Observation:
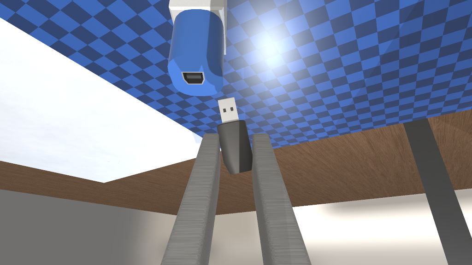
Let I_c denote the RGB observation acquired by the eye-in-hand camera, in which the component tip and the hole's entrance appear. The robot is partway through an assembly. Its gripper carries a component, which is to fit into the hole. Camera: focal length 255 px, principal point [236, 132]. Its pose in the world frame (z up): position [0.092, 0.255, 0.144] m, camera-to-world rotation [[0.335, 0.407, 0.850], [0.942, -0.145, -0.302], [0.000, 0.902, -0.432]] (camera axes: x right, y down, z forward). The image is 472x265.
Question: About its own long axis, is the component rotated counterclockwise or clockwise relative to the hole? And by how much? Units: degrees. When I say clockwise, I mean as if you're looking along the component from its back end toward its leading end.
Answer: 0 deg

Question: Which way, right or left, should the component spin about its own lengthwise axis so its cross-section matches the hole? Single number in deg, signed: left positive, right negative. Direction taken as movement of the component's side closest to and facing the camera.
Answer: 0

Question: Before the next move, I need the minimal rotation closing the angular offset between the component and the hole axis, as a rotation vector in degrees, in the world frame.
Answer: [5, -21, 0]

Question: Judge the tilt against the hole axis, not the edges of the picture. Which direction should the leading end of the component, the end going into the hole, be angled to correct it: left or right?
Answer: right

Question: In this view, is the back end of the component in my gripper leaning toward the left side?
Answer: No

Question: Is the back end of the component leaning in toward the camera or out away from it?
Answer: away

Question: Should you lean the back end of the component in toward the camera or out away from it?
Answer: toward

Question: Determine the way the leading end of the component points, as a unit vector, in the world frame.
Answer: [-0.36, -0.09, -0.93]

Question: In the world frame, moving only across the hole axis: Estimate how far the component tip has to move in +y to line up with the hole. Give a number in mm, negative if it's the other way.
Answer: -8.9

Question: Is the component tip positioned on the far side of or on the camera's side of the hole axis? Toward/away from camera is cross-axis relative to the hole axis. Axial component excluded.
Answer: Far side

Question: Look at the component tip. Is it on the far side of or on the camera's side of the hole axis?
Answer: Far side

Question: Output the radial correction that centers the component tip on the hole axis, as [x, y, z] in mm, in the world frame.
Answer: [-17.1, -8.9, 0.0]

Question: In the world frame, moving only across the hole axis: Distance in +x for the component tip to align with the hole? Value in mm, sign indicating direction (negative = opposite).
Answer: -17.1

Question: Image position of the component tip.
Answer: [225, 100]

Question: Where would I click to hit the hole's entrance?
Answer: [193, 78]

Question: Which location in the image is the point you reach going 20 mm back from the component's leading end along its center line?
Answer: [234, 139]

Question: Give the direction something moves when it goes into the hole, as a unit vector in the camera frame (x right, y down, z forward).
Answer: [0.00, -0.90, 0.43]

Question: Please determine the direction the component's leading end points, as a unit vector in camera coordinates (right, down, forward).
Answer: [-0.20, -0.97, 0.13]

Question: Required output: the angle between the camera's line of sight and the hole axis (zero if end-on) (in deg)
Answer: 53

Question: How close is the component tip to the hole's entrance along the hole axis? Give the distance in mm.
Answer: 3.4 mm

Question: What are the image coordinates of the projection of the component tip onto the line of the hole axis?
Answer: [193, 84]

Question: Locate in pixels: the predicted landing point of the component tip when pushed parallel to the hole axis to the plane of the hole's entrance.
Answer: [226, 94]

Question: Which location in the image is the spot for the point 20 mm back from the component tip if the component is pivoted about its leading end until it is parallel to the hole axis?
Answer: [225, 137]
